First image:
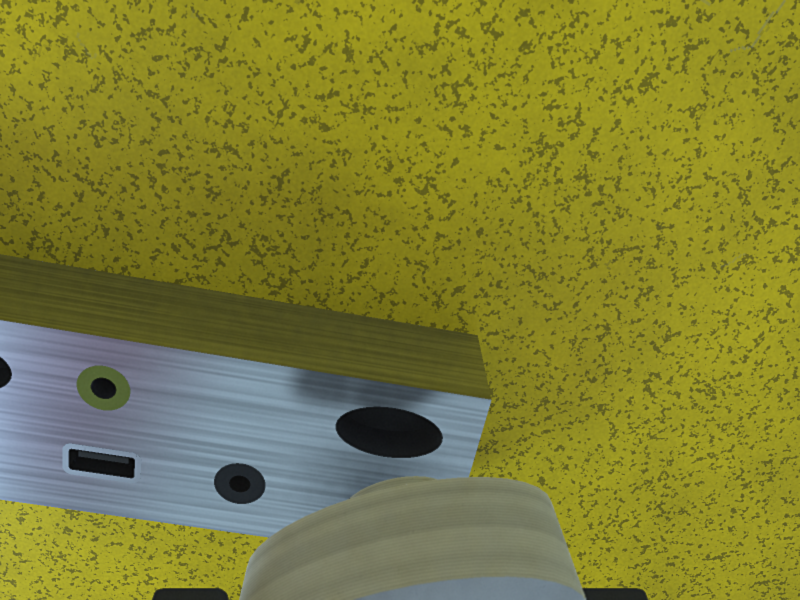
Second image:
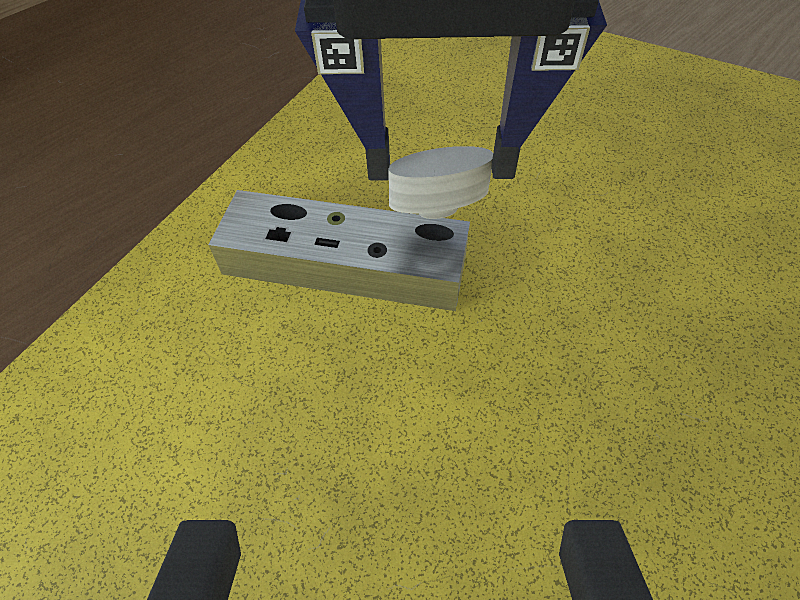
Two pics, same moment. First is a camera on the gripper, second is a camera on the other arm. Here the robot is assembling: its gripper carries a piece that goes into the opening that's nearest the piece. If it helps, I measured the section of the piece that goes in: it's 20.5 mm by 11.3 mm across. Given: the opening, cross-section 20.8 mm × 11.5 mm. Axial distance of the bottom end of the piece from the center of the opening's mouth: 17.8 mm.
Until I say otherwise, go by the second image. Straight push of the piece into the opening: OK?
No. Swing the piece's back end 4 degrees to the near side, pivoting on its leading end. Twist it 26 degrees clockwise, as seen from its back end. Move the piece 1 mm left and 2 mm to the far side. Then guide it straight in.

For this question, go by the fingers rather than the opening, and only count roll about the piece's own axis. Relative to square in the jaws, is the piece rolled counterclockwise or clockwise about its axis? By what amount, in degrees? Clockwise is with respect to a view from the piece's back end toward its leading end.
counterclockwise, 16 degrees
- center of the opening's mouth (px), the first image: (389, 432)
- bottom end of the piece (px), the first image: (396, 505)
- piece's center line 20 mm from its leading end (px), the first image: (399, 592)
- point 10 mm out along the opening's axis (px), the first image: (389, 466)
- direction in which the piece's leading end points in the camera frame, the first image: [-0.03, -0.37, 0.93]
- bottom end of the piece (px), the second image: (438, 211)
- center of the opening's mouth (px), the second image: (434, 232)
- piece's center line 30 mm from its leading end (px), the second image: (441, 161)
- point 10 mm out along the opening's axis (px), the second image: (435, 219)
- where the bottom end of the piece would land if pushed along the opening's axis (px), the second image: (436, 235)
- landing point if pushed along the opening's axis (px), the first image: (396, 441)

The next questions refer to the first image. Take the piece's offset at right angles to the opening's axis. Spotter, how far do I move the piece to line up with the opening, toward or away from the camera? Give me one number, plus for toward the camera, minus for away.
+2 mm

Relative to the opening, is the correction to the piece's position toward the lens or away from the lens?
Toward the lens
